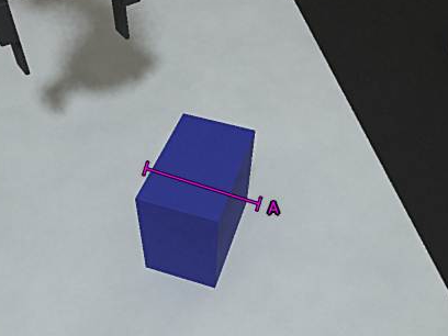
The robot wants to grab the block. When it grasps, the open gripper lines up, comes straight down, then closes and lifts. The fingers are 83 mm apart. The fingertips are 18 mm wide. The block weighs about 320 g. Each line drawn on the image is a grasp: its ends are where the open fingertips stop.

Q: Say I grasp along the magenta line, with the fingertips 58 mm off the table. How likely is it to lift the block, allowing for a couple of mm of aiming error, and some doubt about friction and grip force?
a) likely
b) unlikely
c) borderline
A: a
